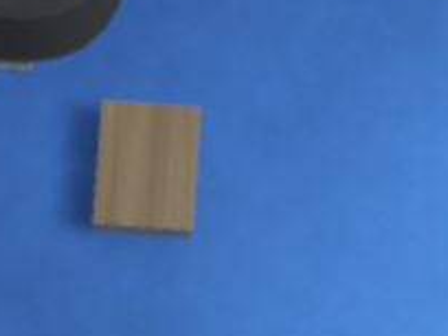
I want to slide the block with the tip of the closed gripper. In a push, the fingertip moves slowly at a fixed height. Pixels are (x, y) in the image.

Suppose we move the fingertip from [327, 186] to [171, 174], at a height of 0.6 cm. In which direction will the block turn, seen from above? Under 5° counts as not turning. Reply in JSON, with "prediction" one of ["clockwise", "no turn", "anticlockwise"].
{"prediction": "no turn"}
